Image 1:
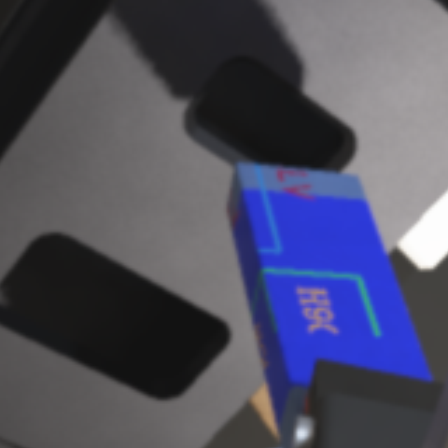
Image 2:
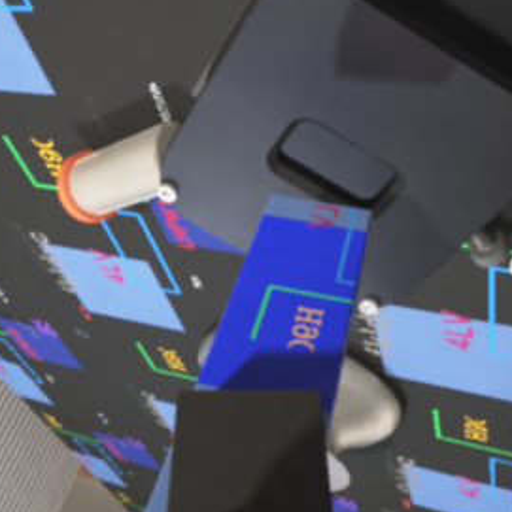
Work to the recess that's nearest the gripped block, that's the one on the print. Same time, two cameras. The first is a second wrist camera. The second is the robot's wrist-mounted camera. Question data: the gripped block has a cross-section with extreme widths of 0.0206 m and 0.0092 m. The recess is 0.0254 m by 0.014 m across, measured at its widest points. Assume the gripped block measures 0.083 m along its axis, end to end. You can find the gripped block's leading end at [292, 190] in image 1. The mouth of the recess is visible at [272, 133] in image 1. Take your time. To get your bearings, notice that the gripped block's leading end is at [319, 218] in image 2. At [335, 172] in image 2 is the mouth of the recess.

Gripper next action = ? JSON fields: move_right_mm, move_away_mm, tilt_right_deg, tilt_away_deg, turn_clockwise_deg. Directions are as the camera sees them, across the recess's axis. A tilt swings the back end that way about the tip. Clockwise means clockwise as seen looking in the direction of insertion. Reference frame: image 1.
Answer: {"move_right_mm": -0.7, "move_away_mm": -0.8, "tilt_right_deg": 0, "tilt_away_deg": -3, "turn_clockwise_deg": 28}

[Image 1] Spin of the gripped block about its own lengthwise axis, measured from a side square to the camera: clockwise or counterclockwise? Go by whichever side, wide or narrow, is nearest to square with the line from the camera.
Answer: Clockwise
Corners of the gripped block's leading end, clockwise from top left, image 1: [238, 163], [353, 175], [342, 215], [230, 205]
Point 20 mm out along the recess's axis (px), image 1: [289, 197]
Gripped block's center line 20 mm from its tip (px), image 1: [314, 267]
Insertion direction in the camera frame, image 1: [-0.21, -0.70, 0.68]
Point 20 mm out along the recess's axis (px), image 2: [322, 230]
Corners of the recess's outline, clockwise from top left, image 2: [302, 121], [402, 180], [365, 220], [270, 164]
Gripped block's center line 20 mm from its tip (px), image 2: [301, 282]
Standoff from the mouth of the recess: 17.1 mm
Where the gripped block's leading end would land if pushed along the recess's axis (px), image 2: [331, 170]
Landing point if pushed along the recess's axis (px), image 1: [277, 137]

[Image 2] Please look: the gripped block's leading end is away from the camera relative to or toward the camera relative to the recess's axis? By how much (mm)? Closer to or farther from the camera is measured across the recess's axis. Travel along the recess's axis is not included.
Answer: Toward, 0.4 mm

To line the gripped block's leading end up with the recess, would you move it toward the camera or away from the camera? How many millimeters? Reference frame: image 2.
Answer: Away, 0.4 mm

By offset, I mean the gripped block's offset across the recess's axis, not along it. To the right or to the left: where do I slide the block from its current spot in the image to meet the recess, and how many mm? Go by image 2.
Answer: To the right, 1.0 mm

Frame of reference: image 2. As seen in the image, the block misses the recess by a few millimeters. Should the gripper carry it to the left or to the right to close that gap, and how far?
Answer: To the right, 1.0 mm
